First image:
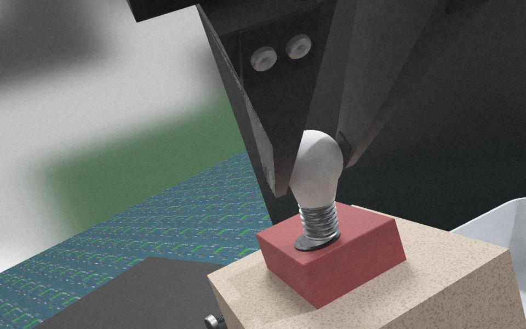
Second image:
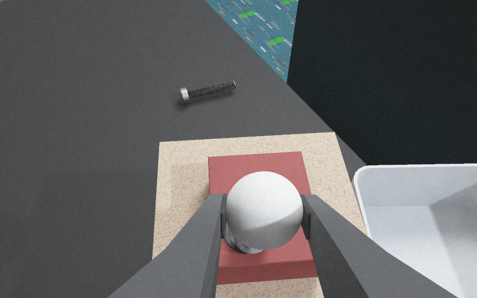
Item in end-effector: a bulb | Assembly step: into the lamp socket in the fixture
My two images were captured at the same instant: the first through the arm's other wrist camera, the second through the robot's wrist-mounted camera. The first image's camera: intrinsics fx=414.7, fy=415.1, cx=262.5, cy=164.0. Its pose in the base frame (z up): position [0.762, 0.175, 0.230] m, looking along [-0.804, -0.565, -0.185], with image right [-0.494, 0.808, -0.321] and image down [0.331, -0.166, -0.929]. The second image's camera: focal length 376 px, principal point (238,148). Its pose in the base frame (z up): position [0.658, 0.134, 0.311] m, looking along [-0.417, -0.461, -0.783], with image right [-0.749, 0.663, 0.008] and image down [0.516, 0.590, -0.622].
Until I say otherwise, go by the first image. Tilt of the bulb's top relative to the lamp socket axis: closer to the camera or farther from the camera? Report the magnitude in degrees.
Closer, 8 degrees

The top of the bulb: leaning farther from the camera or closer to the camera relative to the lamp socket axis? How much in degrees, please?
Closer, 8 degrees

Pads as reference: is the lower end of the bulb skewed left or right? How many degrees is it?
Left, 6 degrees

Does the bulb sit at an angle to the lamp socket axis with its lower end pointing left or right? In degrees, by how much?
Left, 8 degrees

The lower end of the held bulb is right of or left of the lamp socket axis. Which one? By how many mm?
Right, 2.9 mm

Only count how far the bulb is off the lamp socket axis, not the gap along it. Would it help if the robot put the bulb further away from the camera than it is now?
Yes
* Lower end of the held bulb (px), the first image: (321,232)
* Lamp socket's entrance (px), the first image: (316,237)
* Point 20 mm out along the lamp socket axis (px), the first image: (304,199)
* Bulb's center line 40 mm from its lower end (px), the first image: (309,151)
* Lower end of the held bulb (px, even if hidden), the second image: (251,235)
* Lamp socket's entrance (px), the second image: (247,229)
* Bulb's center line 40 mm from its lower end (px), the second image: (266,205)
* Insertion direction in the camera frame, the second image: [-0.01, 0.62, 0.78]
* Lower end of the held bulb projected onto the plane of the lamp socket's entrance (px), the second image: (250,239)
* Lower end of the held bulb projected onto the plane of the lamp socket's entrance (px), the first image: (323,239)

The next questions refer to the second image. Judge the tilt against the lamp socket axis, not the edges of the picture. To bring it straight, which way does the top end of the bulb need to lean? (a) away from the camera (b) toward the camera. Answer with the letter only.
a

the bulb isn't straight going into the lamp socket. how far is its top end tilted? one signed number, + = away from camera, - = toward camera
-10°

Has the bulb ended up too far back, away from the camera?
No

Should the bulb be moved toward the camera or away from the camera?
away from the camera
